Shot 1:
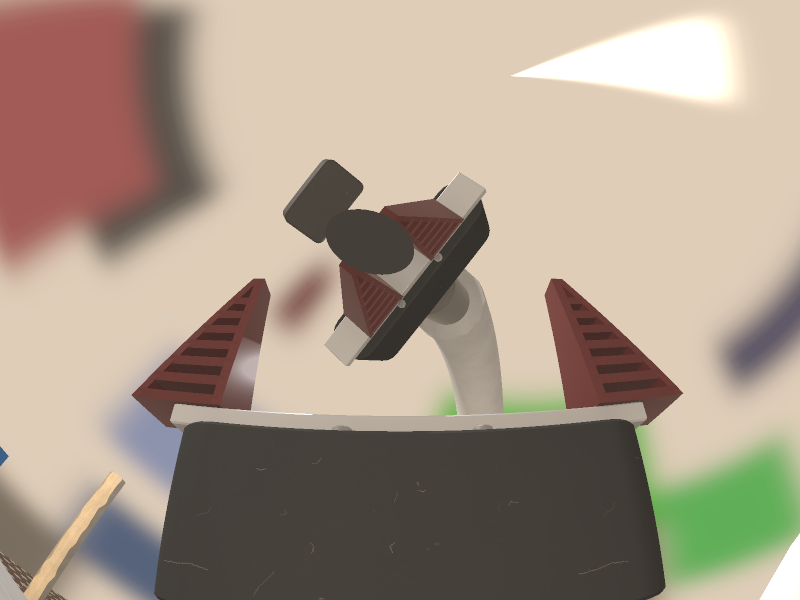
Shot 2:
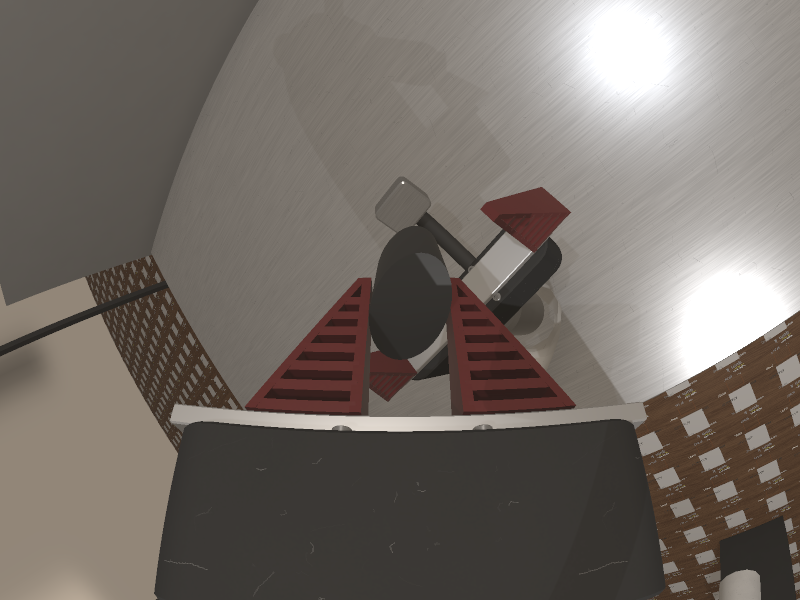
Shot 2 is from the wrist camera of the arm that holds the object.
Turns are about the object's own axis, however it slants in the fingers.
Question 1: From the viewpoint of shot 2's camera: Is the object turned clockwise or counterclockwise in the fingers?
Clockwise
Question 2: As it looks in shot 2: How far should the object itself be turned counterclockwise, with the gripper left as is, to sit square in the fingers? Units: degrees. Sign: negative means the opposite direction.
17
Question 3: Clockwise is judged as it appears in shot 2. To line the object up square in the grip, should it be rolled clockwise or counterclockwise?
Counterclockwise
